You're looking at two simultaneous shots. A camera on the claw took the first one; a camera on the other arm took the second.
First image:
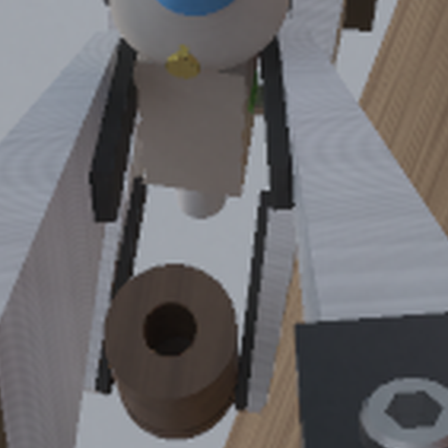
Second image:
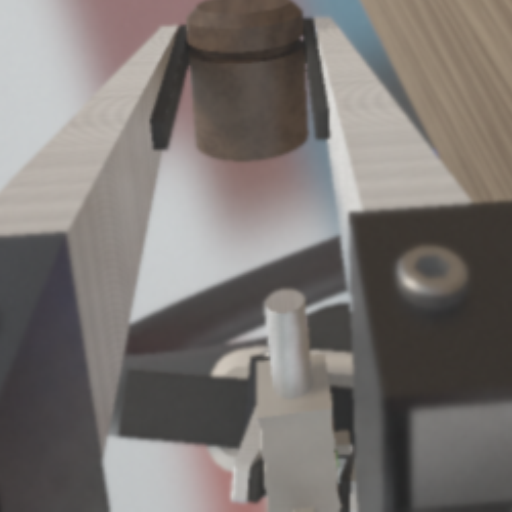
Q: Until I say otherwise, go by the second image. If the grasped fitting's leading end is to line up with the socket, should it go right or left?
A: Left
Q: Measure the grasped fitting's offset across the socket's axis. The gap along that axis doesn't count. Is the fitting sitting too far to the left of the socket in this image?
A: No
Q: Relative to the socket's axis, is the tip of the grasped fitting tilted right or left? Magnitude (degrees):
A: Left, 2.0°
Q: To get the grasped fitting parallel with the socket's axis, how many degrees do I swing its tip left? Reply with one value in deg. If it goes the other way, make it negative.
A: -2.0
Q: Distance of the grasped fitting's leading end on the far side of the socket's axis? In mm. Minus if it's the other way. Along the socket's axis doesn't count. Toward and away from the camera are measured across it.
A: -10.0
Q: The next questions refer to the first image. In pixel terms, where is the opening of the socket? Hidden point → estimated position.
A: [170, 329]
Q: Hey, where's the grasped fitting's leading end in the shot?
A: [201, 196]
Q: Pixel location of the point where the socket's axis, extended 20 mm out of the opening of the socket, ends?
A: [160, 277]
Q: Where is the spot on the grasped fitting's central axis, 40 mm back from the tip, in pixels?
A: [200, 32]
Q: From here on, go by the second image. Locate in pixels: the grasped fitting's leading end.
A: [284, 301]
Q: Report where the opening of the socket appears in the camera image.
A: [252, 137]
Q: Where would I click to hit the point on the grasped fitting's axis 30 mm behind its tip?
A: [300, 460]
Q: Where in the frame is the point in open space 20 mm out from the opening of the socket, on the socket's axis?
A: [259, 243]
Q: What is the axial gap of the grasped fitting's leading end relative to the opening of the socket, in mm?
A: 25.0 mm
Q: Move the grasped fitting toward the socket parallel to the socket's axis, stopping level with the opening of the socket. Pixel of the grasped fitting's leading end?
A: [276, 159]
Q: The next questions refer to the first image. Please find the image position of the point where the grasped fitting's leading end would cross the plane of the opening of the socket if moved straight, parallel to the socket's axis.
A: [208, 267]
